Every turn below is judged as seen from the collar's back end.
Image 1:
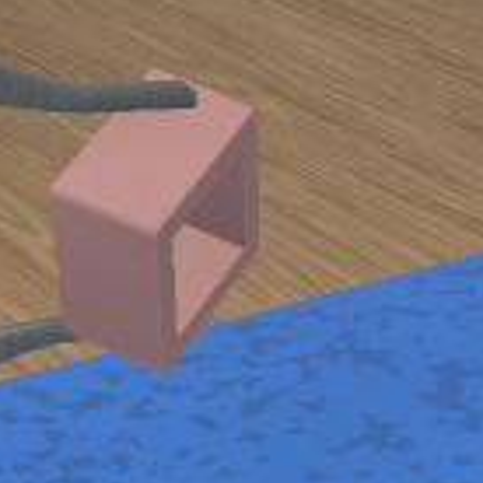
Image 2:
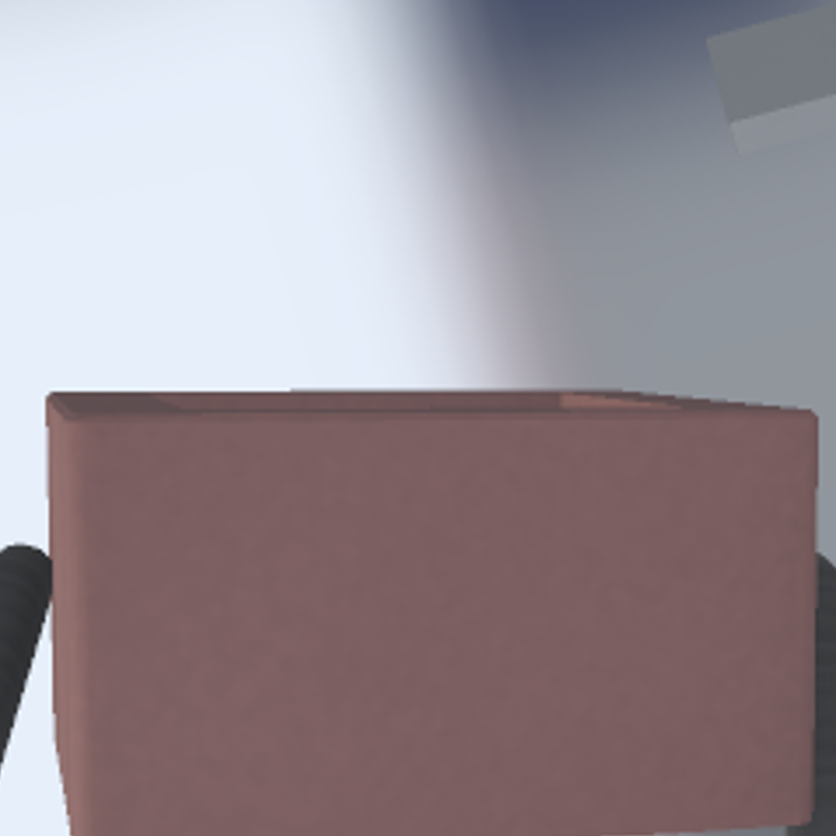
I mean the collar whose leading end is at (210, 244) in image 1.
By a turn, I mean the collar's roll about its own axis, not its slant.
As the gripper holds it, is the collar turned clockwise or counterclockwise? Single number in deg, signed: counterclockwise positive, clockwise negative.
-18

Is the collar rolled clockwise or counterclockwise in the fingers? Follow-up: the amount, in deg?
Clockwise, 18 degrees
